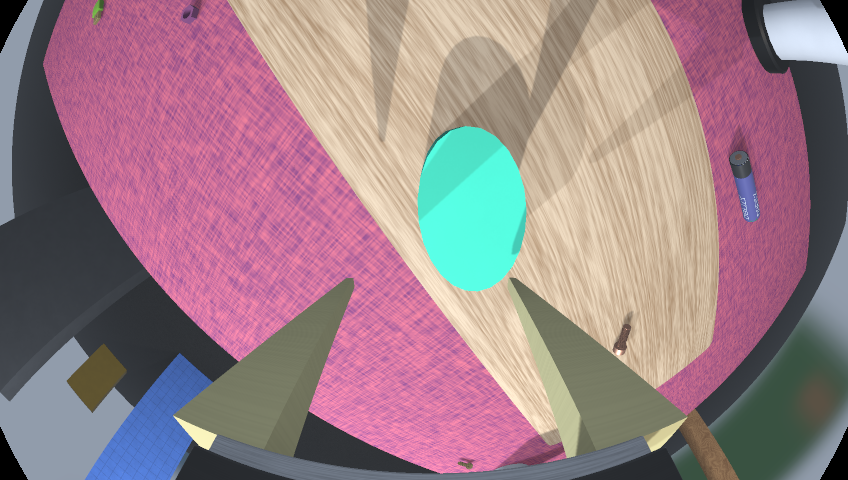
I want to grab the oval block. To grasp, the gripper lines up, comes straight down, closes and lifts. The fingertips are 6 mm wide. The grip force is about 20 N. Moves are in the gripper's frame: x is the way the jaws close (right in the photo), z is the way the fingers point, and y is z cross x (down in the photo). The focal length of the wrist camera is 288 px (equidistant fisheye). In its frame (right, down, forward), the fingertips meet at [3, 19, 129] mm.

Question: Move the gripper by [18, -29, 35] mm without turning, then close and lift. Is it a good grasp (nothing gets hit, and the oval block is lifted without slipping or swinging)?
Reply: Yes.

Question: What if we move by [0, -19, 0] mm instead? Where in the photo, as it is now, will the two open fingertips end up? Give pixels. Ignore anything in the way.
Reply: [349, 243] and [512, 242]

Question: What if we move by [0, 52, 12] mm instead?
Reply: [370, 348] and [491, 348]

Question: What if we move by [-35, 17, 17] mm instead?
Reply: [305, 291] and [431, 294]

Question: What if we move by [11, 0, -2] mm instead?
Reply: [377, 284] and [531, 283]

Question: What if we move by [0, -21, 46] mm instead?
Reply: [369, 210] and [491, 209]

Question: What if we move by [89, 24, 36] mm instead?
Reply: [518, 286] and [611, 281]

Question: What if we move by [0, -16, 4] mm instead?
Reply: [352, 246] and [509, 246]

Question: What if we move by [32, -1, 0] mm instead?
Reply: [423, 280] and [569, 277]
